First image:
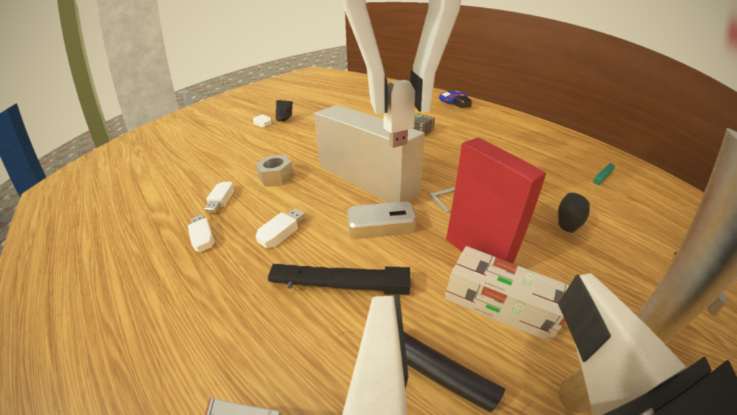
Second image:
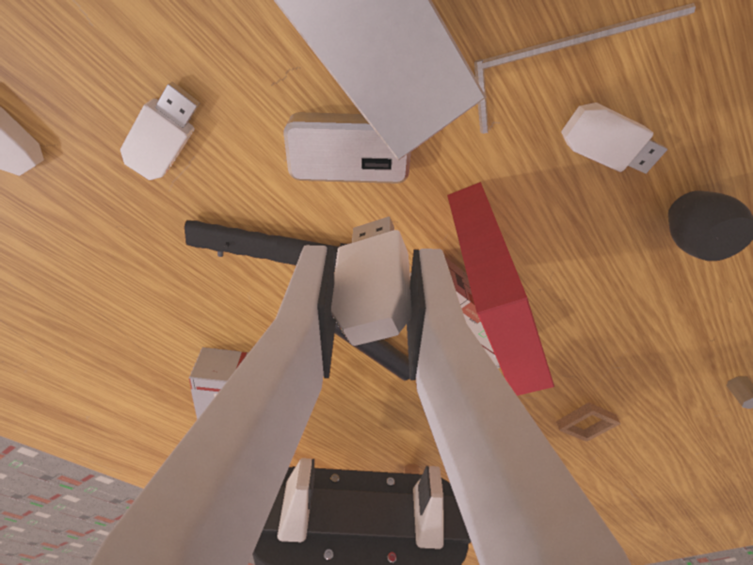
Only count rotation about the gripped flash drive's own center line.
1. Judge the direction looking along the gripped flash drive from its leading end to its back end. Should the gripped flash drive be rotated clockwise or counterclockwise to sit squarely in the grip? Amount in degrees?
22.1° counterclockwise
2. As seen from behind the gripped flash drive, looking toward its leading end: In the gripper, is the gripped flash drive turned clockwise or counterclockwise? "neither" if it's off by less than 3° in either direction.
Counterclockwise
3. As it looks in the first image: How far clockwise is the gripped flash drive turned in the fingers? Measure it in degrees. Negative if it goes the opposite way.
-22.1
